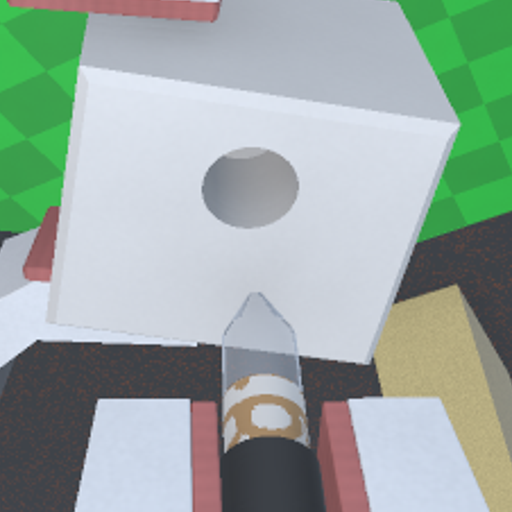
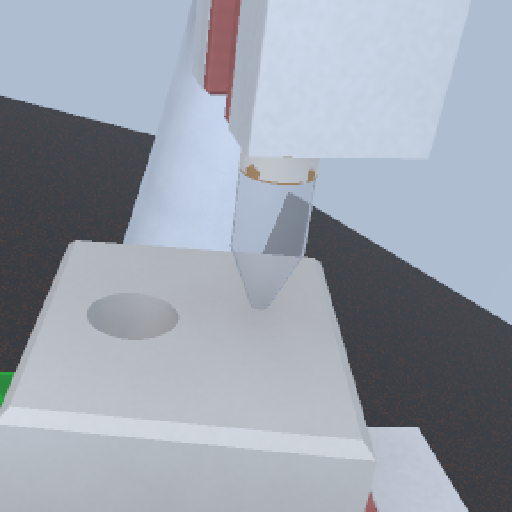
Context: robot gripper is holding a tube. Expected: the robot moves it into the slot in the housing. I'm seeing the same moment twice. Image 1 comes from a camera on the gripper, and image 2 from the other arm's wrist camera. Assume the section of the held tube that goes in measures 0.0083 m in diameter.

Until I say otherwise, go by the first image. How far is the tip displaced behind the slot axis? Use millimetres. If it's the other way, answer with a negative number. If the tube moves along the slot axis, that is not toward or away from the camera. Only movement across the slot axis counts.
+15.1
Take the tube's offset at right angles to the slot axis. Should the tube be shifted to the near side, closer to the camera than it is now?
Yes
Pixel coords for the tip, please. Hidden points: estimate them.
(255, 298)
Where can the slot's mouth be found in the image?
(250, 188)
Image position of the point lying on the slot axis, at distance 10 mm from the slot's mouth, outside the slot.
(256, 242)
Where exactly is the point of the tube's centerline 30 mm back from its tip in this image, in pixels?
(271, 507)
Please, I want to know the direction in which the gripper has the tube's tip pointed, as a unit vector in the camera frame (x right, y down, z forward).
[0.02, -0.54, 0.84]
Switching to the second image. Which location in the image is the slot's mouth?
(132, 315)
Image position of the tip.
(259, 305)
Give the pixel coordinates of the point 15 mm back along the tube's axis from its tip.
(275, 187)
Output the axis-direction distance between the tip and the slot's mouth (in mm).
0.5 mm
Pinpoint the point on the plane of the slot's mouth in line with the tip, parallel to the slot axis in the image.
(258, 309)
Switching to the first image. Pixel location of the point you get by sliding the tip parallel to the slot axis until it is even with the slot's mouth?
(255, 296)
